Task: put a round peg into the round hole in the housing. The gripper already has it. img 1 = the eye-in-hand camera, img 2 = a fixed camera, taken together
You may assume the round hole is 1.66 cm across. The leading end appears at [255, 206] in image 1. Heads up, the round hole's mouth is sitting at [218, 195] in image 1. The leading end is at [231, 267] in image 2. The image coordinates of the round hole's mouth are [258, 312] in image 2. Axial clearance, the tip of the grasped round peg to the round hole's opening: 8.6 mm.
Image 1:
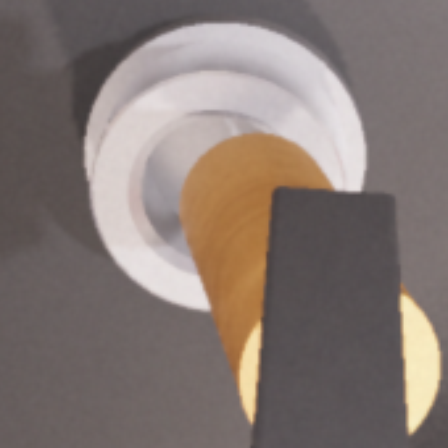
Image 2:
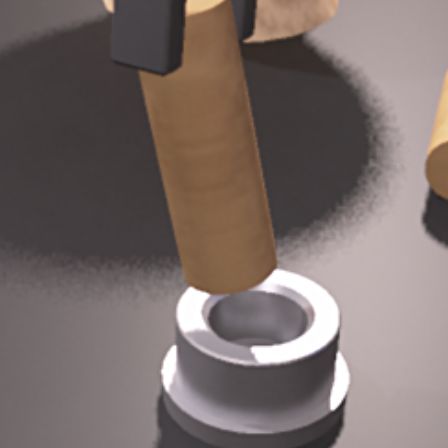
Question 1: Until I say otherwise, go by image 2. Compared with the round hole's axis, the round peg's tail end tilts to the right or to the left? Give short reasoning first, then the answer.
Leading end at [231, 267]
30 mm back along its center line: [197, 101]
If it were straight, that would be at [237, 100]
The difference has a component of 39.3 px to the left
At about 6.66 px/mm, that's 39.3 / 6.66 = 5.9 mm
Its tail end leans asin(5.9 / 30) = 11° that way, so its leading end points to the right
=> left
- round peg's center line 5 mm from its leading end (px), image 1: [262, 220]
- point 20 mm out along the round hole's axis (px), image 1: [205, 268]
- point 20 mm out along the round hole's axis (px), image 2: [263, 207]
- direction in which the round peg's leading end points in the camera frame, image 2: [0.15, 0.89, 0.44]
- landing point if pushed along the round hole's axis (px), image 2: [229, 311]
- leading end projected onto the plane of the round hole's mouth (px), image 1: [259, 177]
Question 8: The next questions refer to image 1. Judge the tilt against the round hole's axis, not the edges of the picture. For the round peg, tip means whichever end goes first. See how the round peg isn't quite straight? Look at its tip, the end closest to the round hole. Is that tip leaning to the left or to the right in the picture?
Left
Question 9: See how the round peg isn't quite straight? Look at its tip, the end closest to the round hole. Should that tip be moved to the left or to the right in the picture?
Right
